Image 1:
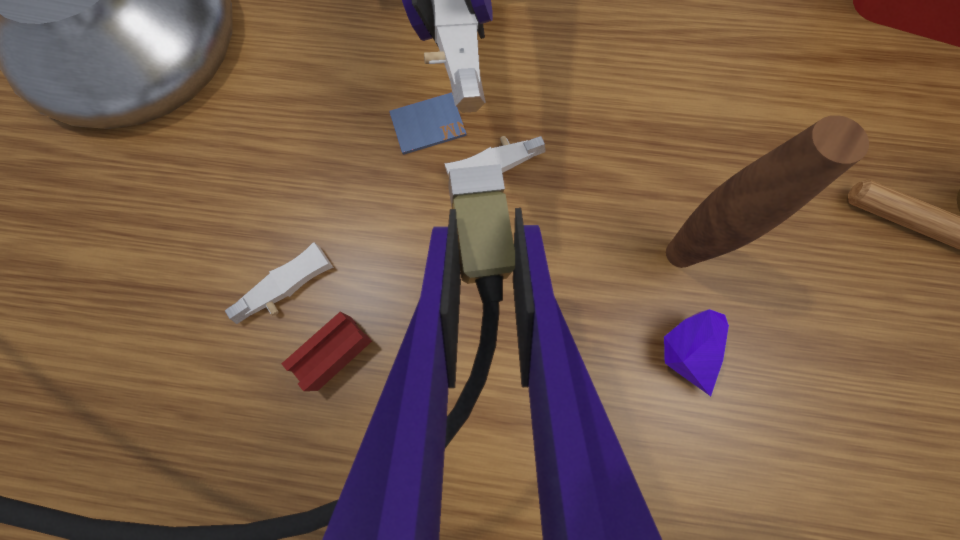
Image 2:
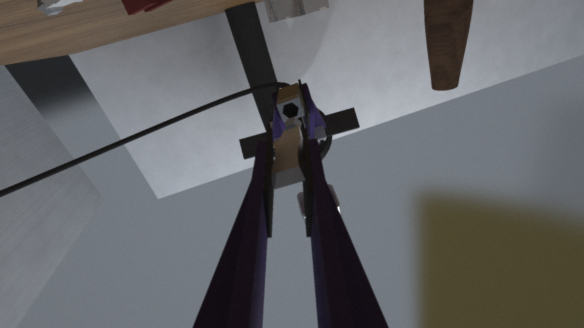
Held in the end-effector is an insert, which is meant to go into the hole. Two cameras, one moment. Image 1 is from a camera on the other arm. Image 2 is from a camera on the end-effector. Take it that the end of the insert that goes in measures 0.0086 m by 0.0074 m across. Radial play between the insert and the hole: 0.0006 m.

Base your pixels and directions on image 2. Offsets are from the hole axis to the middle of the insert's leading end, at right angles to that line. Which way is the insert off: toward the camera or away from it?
Toward the camera, 2 mm.
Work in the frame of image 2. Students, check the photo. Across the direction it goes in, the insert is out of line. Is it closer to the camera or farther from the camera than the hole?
Closer
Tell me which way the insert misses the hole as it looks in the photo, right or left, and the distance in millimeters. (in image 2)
Right, 2 millimeters
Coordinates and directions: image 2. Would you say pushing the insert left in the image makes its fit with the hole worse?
No
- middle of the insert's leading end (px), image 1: [470, 104]
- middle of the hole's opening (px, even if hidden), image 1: [473, 175]
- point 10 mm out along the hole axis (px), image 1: [468, 140]
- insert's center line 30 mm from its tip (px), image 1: [452, 14]
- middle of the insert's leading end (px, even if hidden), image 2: [293, 124]
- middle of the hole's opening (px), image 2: [290, 110]
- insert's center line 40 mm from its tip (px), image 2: [287, 168]
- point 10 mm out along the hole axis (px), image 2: [290, 118]
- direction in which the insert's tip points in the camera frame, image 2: [0.06, -0.54, 0.84]
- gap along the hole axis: 21 mm
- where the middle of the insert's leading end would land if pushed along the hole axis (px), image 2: [293, 107]
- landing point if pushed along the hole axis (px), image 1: [481, 176]
